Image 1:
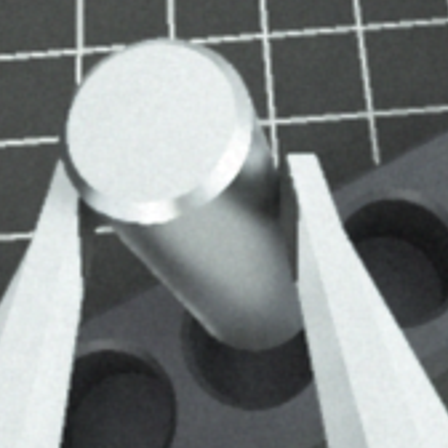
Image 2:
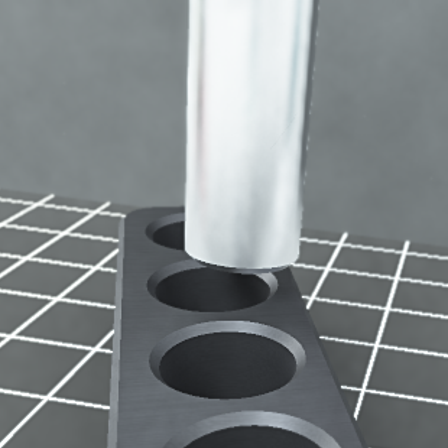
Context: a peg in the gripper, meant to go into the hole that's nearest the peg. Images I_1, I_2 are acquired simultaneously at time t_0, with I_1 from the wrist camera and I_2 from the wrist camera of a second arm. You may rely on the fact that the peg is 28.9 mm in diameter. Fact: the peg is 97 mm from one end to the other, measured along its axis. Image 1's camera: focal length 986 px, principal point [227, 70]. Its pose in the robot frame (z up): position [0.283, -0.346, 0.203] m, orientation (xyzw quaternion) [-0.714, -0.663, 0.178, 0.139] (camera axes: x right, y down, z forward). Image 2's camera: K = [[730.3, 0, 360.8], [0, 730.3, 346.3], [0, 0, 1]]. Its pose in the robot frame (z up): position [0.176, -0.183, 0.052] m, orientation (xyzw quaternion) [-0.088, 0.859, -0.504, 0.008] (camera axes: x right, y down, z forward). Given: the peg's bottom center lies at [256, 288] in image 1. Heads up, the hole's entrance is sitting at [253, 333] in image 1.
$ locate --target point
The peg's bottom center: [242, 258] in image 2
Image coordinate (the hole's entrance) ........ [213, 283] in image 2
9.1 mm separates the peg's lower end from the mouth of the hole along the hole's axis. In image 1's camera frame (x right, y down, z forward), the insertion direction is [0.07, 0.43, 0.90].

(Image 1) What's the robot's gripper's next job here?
Swing the peg's top 6° right, pivoting on its bottom. Move the peg 1.3 mm left and 8.6 mm down in the image. Then guide it straight in.
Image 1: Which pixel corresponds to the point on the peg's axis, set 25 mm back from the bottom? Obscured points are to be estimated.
[237, 258]
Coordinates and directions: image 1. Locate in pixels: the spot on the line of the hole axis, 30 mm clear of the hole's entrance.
[246, 305]
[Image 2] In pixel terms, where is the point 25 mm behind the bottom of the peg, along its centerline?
[247, 160]
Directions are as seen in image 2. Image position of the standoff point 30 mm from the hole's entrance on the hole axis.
[210, 172]
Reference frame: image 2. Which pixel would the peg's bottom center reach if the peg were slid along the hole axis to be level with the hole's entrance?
[242, 290]
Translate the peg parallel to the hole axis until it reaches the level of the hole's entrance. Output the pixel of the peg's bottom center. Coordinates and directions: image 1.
[258, 297]
